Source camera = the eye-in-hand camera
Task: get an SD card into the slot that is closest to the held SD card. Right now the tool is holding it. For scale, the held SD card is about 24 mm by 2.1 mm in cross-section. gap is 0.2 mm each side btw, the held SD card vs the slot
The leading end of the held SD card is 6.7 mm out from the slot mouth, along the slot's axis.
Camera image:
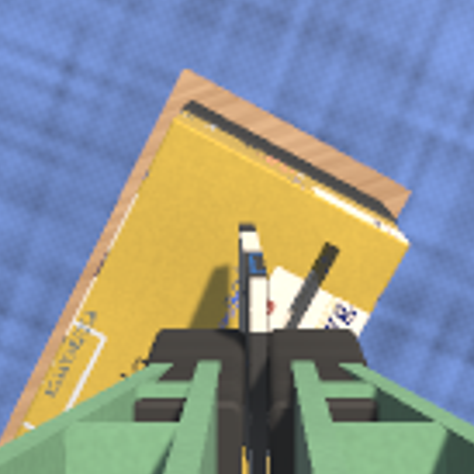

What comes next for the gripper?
Tilt the SD card's tail end 3.2° left, pivoting on its leading end. Twist it 27.9° clockwise, as seen from its tail end. Shift the SD card 6.5 mm right and 2.9 mm down in the image. Then push it straight in.
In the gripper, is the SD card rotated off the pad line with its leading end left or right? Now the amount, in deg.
left, 2.8°
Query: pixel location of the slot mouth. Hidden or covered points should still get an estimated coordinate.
[292, 319]
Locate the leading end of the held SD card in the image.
[246, 310]
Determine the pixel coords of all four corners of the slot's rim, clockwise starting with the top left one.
[326, 241], [341, 249], [260, 394], [245, 387]
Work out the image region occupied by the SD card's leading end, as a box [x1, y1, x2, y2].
[238, 223, 254, 393]
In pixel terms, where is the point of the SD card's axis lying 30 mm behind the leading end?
[257, 378]
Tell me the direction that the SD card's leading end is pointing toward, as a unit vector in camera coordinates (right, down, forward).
[-0.05, -0.30, 0.95]
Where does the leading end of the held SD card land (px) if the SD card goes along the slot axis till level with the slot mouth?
[247, 299]
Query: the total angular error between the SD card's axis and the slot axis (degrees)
3.7°
